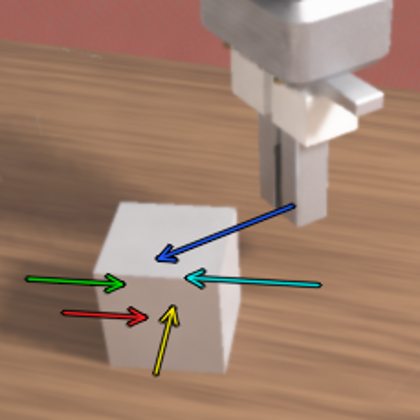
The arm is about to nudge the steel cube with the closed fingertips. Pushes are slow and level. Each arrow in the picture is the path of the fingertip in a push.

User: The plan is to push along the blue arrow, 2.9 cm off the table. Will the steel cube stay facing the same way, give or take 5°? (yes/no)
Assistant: no
